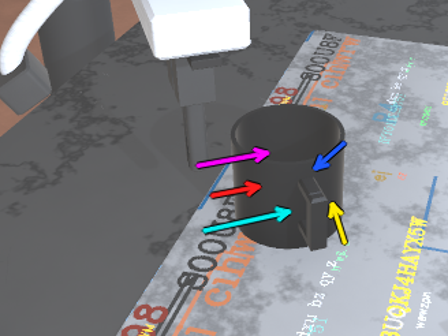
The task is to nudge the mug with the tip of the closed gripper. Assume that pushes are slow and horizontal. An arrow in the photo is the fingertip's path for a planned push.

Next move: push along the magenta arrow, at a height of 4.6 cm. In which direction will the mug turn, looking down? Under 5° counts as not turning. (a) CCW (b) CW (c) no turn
b
